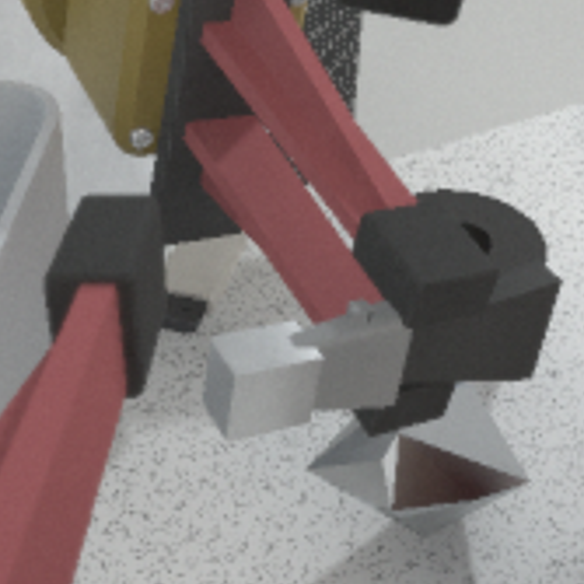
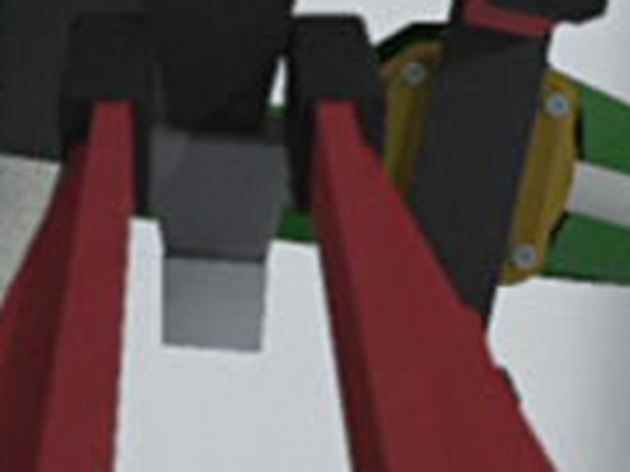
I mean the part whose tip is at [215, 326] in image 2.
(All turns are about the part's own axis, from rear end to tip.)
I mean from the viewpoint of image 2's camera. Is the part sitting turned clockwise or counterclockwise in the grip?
Clockwise
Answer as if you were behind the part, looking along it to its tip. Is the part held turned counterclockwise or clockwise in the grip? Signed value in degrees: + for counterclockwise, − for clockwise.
-7
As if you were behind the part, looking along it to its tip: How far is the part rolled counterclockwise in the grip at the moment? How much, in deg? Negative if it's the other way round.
-7
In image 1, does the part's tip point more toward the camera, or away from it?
Toward
